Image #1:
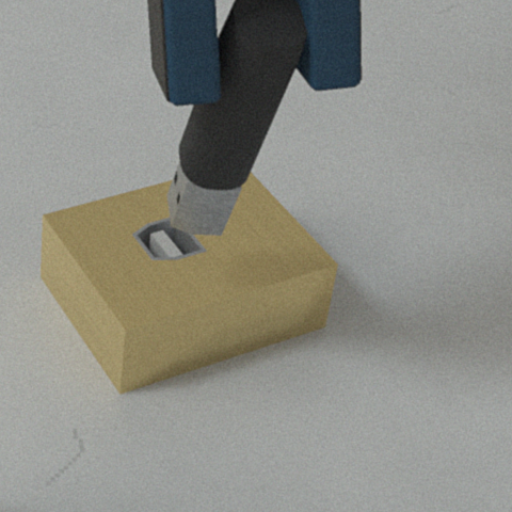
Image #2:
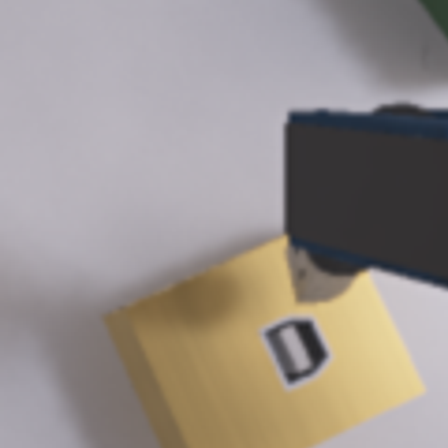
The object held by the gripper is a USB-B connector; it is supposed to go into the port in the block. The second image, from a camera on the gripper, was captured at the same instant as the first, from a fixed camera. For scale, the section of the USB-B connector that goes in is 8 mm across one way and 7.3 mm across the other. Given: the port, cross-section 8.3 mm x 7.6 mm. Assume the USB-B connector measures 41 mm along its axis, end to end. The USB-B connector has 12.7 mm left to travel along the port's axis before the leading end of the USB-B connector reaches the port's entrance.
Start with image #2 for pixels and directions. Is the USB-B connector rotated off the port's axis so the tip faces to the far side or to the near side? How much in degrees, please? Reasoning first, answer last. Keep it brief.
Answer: Tip at (315, 276)
10 mm back along its center line: (334, 247)
If it were straight, that would be at (345, 267)
The difference has a component of 3.8 px to the near side
At about 7.02 px/mm, that's 3.8 / 7.02 = 0.5 mm
Its rear end leans asin(0.5 / 10) = 3° that way, so its tip points to the far side
So: far side, 3°

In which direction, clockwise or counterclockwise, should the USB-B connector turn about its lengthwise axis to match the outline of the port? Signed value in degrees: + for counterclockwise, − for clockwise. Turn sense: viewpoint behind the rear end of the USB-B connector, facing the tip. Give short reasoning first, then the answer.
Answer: Across its tip, its midline runs from (289, 278) to (341, 274)
Matched to the port, that would run from (293, 286) to (337, 266)
So it's rolled about 21° clockwise
So: 21

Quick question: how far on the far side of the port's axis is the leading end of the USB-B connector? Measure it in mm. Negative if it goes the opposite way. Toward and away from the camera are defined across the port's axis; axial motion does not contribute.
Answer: 0.0

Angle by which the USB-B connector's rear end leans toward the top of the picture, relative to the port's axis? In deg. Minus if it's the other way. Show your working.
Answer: Tip at (315, 276)
10 mm back along its center line: (334, 247)
If it were straight, that would be at (345, 267)
The difference has a component of 22.2 px toward the top of the picture
At about 7.7 px/mm, that's 22.2 / 7.7 = 2.9 mm
Its rear end leans asin(2.9 / 10) = 17° that way, so its tip points toward the bottom of the picture
So: 17

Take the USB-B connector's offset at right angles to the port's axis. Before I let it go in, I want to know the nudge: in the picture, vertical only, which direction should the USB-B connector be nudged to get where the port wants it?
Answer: Down

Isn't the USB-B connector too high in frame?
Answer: Yes
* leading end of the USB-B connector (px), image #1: (193, 212)
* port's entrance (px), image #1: (167, 240)
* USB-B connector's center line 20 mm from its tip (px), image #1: (227, 126)
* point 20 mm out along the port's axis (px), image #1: (177, 135)
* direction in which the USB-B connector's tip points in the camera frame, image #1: [-0.15, 0.61, 0.77]
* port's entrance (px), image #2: (298, 348)
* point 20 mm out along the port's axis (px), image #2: (356, 338)
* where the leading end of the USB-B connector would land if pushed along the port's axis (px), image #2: (281, 286)
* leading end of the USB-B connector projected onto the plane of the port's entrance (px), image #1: (185, 278)

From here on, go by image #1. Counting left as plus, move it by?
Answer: 3.4 mm

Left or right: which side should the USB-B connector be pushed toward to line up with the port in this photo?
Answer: left

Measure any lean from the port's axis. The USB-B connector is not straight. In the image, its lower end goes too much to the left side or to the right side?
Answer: left
